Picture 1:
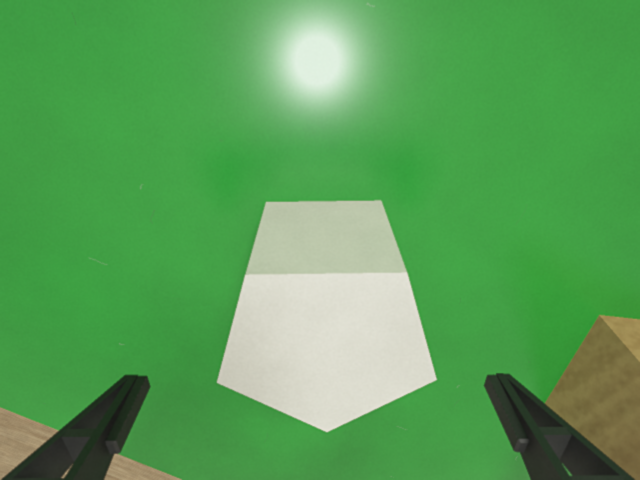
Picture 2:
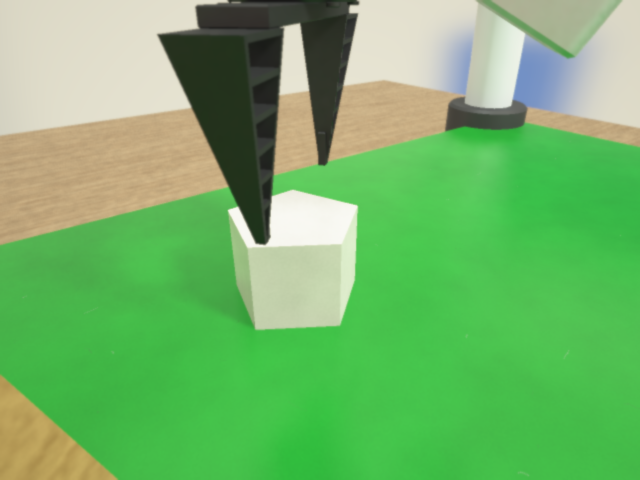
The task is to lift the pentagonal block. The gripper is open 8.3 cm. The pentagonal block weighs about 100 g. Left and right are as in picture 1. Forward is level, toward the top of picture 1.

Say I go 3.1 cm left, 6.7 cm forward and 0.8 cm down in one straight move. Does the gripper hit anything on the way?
No
